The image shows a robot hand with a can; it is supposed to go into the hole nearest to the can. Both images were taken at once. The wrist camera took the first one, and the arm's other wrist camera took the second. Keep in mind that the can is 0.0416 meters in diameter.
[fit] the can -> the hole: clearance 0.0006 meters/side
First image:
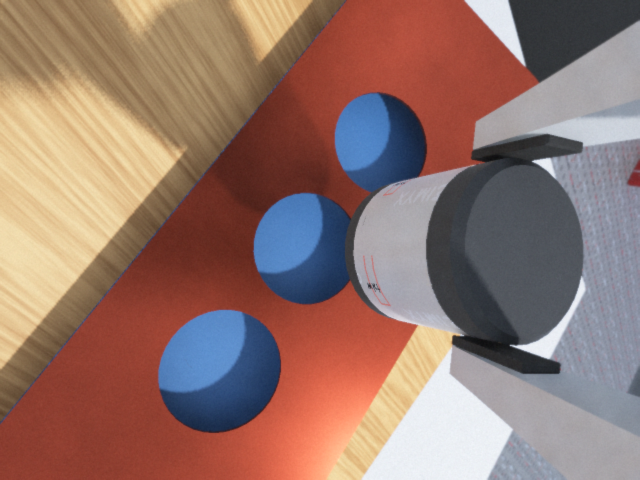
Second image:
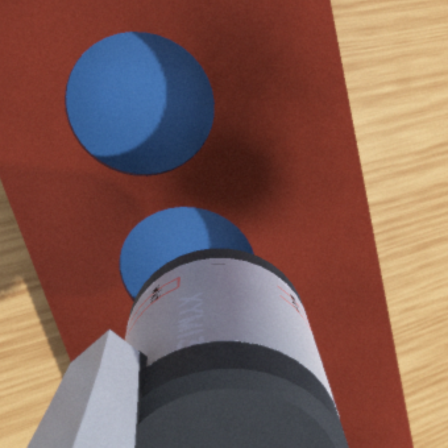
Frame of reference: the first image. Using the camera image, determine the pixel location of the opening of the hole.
(308, 248)
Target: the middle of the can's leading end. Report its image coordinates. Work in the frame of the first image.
(399, 250)
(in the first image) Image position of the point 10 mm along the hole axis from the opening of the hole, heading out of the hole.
(317, 247)
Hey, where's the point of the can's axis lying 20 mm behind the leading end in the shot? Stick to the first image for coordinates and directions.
(444, 250)
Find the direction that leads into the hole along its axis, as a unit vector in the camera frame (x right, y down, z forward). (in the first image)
[-0.35, 0.05, 0.93]
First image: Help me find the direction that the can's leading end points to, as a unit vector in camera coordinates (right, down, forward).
[-0.45, 0.04, 0.89]
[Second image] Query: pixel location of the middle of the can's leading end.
(217, 325)
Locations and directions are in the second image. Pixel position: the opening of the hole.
(187, 269)
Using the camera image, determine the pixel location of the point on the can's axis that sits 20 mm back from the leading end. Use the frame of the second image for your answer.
(220, 380)
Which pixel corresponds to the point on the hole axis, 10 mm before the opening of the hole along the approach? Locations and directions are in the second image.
(184, 288)
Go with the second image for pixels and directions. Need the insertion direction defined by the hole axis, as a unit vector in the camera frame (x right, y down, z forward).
[0.05, -0.31, 0.95]
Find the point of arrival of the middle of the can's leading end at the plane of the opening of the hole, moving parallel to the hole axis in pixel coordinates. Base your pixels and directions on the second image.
(222, 237)
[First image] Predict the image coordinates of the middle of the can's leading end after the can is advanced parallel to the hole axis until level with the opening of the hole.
(346, 251)
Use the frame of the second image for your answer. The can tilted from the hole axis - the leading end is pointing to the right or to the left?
left
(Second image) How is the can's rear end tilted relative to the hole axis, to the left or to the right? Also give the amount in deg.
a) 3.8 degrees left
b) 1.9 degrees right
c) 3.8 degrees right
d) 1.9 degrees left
c
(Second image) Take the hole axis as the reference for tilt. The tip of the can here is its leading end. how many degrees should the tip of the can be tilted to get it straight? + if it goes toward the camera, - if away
+5.1°
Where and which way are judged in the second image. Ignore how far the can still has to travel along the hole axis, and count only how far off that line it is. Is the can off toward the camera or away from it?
toward
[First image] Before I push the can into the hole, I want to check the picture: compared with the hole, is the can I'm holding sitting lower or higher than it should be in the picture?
lower
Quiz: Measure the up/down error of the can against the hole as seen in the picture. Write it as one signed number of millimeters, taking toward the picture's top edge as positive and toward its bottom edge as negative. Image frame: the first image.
-1.7 mm
